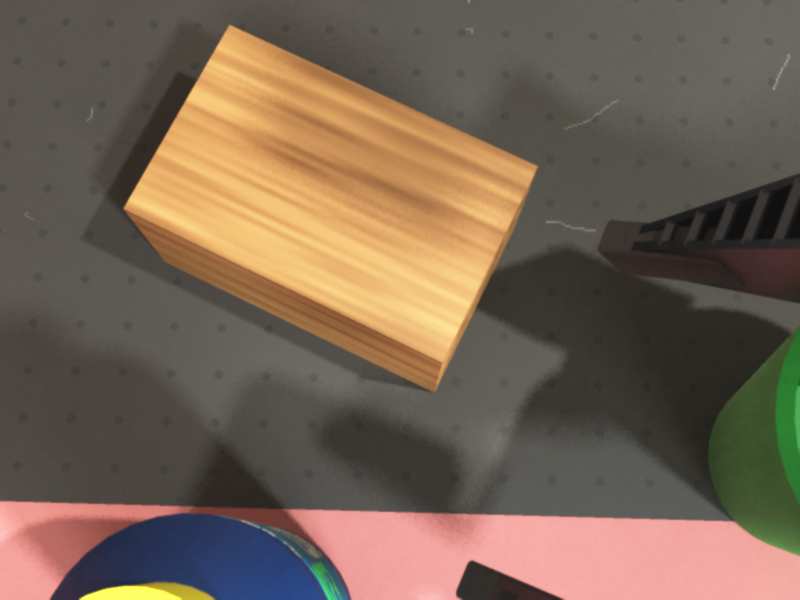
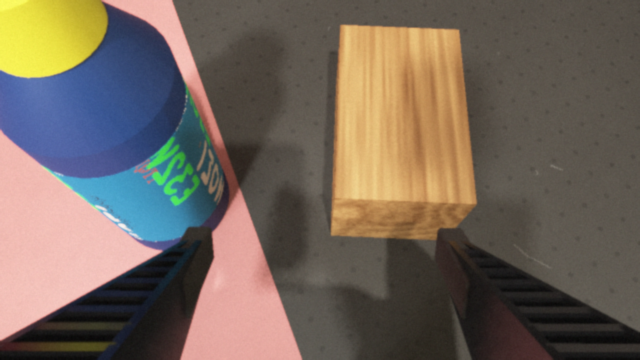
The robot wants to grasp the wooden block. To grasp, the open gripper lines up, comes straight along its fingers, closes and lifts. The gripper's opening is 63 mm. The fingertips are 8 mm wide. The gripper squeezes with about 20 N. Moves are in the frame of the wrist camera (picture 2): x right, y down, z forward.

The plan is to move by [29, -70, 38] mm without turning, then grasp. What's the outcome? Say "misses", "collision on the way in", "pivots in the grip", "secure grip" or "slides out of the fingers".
misses

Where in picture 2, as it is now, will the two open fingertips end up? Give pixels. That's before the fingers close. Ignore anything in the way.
[316, 37] and [487, 39]

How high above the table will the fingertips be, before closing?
60 mm

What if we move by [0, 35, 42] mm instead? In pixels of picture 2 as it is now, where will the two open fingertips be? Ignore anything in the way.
[239, 321] and [407, 321]

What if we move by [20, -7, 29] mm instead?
[290, 211] and [471, 212]

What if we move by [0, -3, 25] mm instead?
[230, 222] and [416, 223]

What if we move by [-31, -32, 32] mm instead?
[147, 138] and [326, 140]

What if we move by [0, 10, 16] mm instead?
[224, 268] and [423, 269]

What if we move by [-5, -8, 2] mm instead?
[199, 214] and [418, 215]

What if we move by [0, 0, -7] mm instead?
[207, 246] and [442, 247]
